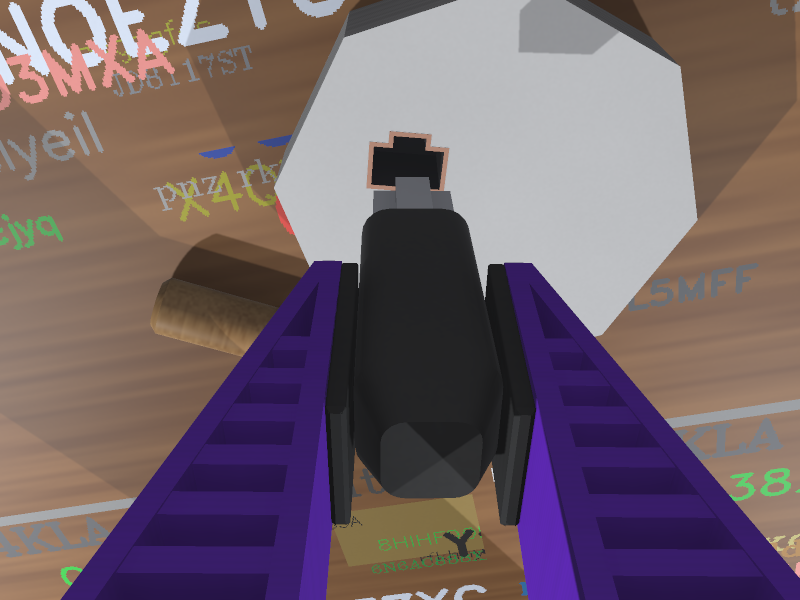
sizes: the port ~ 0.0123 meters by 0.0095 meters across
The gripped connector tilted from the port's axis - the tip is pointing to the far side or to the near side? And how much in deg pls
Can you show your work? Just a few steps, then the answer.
If it were straight, the gripped connector would be seen about 28° from end-on
It's seen about 24° from end-on
Its tail end leans 28 - 24 = 4° to the near side, so its tip points to the far side
Final answer: Far side, 4°
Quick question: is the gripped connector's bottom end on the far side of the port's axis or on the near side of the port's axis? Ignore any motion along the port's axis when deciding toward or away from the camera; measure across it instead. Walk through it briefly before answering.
Tip at (411, 210), port at (407, 168)
Gap along the axis ≈ 19.6 mm
Pushed straight in, it lands at (409, 157)
Its miss has a component of 10.6 px to the near side
Scale that way ≈ 5.28 px/mm
Offset = 10.6 / 5.28 = 2.0 mm
Final answer: Near side
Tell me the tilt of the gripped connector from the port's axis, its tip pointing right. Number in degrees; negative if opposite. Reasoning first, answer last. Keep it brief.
Tip at (411, 210)
50 mm back along its center line: (427, 422)
If it were straight, that would be at (418, 444)
The difference has a component of 9.9 px right
At about 10.15 px/mm, that's 9.9 / 10.15 = 1.0 mm
Its tail end leans asin(1.0 / 50) = 1° that way, so its tip points left
Final answer: -1
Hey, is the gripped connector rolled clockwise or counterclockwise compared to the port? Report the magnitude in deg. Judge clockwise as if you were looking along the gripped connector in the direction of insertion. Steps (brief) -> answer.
Across its tip, its midline runs from (373, 210) to (449, 210)
Matched to the port, that would run from (373, 207) to (448, 212)
So it's rolled about 4° counterclockwise
Final answer: Counterclockwise, 4°
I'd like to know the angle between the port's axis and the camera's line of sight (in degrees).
25°
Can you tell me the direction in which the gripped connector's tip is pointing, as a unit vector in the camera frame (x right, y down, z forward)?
[-0.02, -0.52, 0.86]
